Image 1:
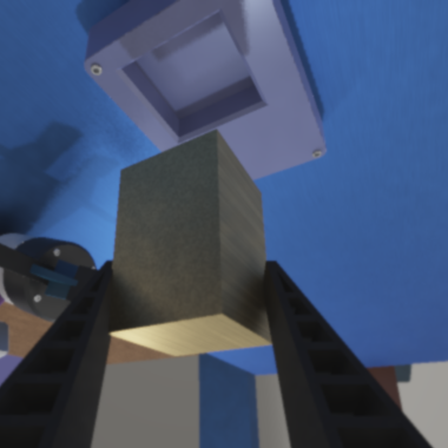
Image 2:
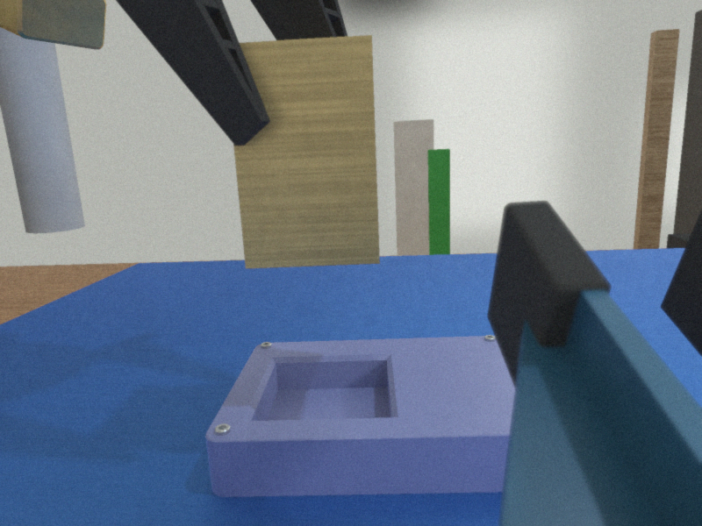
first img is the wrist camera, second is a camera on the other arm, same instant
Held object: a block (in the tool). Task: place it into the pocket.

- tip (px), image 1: (194,181)
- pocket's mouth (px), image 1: (195,88)
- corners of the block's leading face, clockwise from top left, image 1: (120,169), (216,128), (261,192), (177,219)
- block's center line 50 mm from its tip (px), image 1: (194,293)
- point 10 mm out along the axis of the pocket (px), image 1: (195,104)
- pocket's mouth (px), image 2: (326,383)
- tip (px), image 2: (318,252)
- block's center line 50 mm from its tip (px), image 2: (309,108)
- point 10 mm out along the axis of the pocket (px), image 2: (324,359)
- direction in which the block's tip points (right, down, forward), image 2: [0.05, 0.97, 0.22]
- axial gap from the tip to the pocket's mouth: 0.052 m
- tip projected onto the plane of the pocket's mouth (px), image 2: (327,384)
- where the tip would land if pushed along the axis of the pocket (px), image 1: (193,90)

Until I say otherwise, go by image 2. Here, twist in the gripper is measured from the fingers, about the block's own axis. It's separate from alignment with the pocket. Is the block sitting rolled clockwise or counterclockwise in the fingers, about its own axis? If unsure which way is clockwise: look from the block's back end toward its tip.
counterclockwise

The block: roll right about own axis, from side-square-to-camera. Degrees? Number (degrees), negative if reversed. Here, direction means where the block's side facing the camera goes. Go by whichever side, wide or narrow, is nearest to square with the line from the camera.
-6

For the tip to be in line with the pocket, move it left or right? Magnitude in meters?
0.000 m

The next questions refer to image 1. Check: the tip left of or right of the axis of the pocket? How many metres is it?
left, 0.001 m
